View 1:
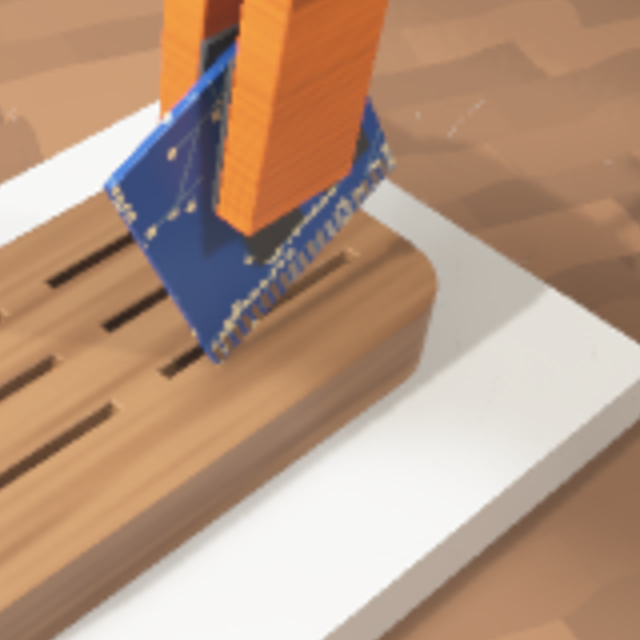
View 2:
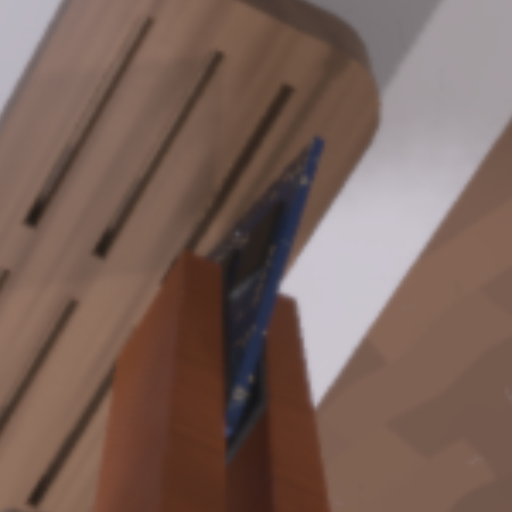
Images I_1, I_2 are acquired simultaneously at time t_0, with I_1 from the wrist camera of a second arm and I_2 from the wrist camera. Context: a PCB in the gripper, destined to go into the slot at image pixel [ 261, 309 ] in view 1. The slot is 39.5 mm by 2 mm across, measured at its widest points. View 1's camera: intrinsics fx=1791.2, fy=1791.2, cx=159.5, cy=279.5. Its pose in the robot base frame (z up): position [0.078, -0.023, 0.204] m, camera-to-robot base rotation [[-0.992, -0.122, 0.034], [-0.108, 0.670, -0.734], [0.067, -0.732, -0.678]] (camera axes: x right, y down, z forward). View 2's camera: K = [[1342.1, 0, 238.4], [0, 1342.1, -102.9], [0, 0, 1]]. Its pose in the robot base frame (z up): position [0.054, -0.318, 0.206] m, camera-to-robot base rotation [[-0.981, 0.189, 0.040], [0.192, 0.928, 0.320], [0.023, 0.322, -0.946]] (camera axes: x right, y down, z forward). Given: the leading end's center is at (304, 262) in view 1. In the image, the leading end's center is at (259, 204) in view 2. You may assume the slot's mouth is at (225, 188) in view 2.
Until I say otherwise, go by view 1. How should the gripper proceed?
Swing the PCB's tail end 20 degrees right and 18 degrees farther from the camera, pivoting on its leading end. Move the PCB 5 mm left and 2 mm closer to the camera. Then slide it straight in.
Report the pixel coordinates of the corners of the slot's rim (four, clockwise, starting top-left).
(158, 369), (346, 247), (356, 254), (168, 377)
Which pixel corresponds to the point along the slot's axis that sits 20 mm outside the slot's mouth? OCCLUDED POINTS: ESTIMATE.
(276, 204)
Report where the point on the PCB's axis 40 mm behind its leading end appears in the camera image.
(221, 92)
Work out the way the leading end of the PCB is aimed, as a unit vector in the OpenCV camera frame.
[0.32, 0.52, 0.79]
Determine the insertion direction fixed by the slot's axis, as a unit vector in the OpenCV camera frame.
[-0.07, 0.73, 0.68]
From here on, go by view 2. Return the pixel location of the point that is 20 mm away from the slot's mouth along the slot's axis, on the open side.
(228, 265)
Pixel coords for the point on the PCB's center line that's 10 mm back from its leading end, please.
(240, 259)
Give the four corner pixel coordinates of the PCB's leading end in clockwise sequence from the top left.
(315, 134), (325, 140), (210, 265), (201, 260)
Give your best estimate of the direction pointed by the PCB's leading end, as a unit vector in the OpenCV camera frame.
[0.28, -0.60, 0.75]
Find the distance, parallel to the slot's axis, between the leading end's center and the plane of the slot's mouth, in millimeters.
9 mm
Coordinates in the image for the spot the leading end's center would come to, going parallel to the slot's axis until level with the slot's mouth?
(257, 173)
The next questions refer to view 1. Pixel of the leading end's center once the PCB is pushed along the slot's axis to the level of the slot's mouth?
(297, 306)
